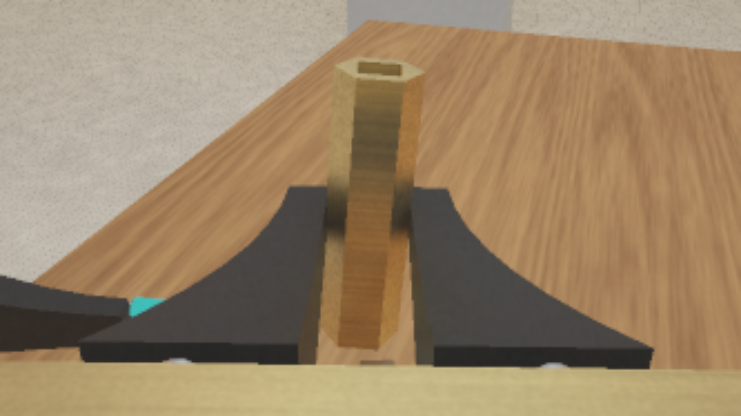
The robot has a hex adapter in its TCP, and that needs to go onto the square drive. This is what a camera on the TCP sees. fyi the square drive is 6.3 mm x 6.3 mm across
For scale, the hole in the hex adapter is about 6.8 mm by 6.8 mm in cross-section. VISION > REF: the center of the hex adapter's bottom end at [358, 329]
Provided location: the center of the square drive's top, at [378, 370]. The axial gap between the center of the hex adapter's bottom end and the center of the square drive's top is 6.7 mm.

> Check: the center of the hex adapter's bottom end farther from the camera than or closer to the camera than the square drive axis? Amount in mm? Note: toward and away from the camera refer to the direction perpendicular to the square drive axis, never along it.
3 mm farther
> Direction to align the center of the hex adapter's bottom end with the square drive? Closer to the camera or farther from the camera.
closer
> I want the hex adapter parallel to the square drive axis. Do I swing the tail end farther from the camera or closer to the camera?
closer
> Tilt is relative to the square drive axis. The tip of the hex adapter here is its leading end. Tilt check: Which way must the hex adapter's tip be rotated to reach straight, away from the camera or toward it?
The tip must be rotated 2° away from the camera.
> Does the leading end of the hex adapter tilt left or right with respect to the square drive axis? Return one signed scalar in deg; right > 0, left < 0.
-4
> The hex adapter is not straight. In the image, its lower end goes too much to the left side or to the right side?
left
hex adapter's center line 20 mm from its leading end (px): [366, 227]
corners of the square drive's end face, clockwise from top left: [359, 358], [395, 358], [397, 381], [360, 382]
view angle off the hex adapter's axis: 56 degrees
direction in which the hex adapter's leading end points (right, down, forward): [-0.08, 0.90, 0.43]
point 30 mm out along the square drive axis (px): [381, 218]
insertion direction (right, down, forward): [-0.01, 0.89, 0.46]
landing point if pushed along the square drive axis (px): [358, 360]
